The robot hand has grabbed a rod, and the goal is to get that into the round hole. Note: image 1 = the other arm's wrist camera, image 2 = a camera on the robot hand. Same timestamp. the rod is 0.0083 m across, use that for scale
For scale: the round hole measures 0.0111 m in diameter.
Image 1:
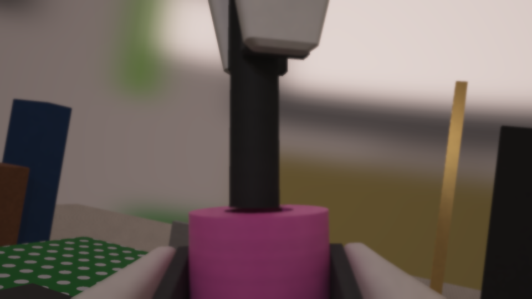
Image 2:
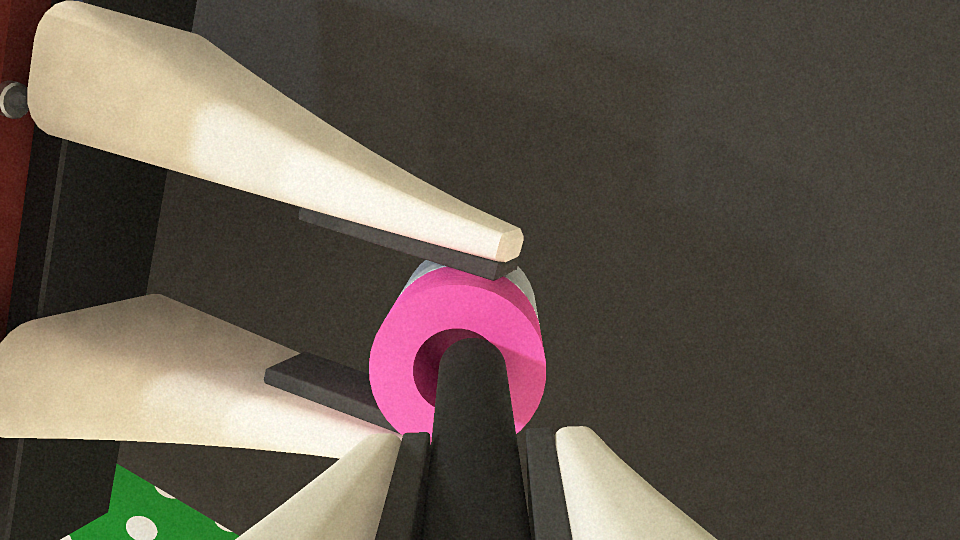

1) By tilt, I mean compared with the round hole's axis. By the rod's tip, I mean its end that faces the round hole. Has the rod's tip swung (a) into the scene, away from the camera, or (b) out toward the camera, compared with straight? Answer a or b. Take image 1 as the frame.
b
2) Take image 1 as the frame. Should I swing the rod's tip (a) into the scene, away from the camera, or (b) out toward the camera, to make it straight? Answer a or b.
a
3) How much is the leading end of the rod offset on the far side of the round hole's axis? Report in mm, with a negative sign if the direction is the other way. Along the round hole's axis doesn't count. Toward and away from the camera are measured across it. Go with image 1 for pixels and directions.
1.8
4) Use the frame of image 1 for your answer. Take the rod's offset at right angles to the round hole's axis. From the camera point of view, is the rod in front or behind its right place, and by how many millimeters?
Behind, 1.8 mm
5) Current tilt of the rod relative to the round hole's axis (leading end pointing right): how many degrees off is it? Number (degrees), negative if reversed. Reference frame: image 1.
-1.1
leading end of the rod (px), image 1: [254, 207]
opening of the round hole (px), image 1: [258, 210]
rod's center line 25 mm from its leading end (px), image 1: [254, 58]
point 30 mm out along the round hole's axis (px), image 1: [255, 25]
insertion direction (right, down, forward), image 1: [0.02, 1.00, -0.05]
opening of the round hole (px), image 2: [457, 371]
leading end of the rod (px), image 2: [472, 369]
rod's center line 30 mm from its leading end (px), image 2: [475, 493]
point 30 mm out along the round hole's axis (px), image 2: [435, 485]
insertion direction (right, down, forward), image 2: [0.02, -0.19, 0.98]
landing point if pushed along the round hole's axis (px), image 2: [472, 369]
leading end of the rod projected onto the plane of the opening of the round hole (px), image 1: [254, 209]
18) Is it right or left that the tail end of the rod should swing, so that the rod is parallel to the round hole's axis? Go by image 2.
left
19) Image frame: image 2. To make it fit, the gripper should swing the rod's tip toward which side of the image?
Right
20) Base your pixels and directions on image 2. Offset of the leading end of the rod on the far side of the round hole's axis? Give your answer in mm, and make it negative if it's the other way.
-0.6
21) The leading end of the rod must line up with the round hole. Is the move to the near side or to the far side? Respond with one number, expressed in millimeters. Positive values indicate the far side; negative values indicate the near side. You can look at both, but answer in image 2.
0.6
